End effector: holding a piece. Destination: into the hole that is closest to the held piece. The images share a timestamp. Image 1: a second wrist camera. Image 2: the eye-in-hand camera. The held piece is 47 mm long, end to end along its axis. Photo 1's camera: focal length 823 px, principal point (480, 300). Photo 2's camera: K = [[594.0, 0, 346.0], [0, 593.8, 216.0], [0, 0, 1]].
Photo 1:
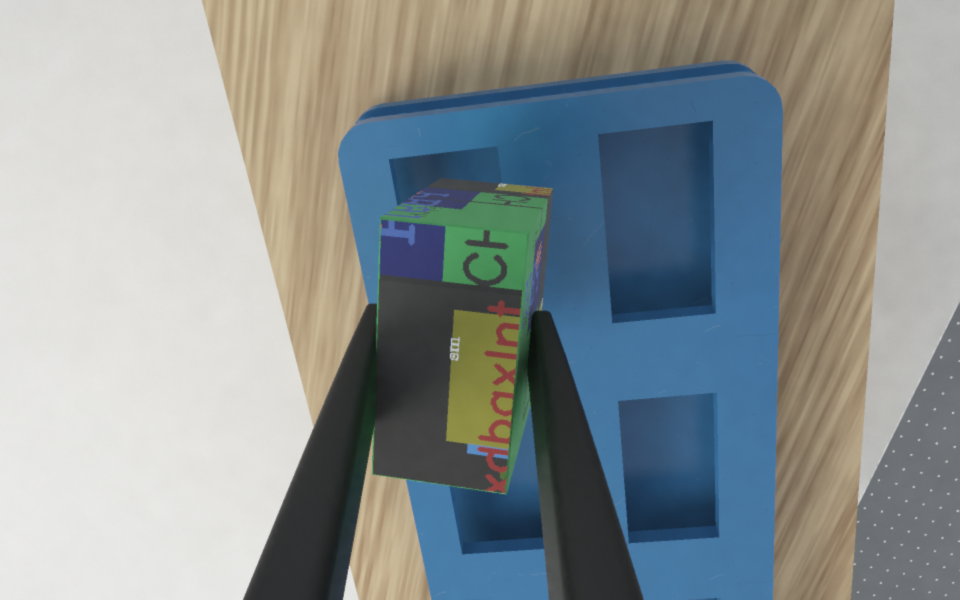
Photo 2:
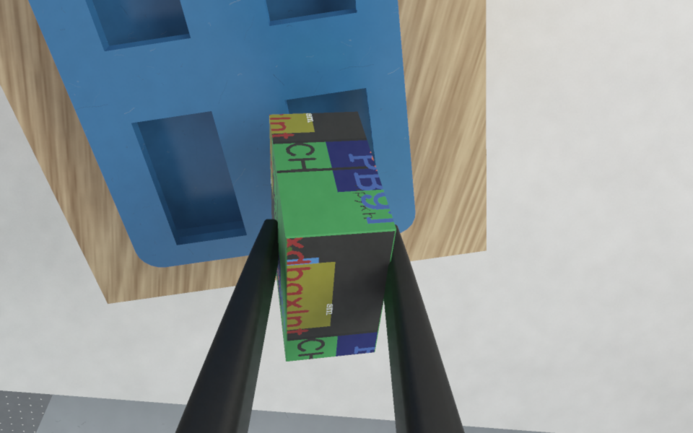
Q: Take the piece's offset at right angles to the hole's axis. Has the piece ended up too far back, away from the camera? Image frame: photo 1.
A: Yes

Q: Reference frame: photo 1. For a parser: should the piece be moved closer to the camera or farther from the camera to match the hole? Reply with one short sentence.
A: It should be moved closer to the camera.

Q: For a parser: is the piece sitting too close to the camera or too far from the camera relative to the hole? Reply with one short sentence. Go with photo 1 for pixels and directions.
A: It is too far from the camera.

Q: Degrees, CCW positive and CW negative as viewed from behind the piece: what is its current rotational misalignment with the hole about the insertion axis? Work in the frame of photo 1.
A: -10.6°

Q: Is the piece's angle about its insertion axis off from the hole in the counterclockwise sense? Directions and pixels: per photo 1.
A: No.

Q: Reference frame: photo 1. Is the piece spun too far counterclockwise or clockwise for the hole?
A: Clockwise

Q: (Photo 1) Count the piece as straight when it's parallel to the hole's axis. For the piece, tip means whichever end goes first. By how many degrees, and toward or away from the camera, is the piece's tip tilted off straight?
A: 8.0 degrees, away from the camera.

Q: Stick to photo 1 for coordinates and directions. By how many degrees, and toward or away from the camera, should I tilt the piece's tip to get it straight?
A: 8.0 degrees, toward the camera.

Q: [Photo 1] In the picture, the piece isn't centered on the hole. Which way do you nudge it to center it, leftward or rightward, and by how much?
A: Leftward, 8 mm

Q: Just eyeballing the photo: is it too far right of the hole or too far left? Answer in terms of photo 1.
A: It's too far right.

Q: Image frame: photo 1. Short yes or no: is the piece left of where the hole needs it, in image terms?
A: No

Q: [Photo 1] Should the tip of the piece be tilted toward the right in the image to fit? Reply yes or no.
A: no

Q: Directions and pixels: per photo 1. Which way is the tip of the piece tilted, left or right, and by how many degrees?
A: Right, 7.7 degrees

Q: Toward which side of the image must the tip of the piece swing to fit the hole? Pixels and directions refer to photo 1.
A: Left
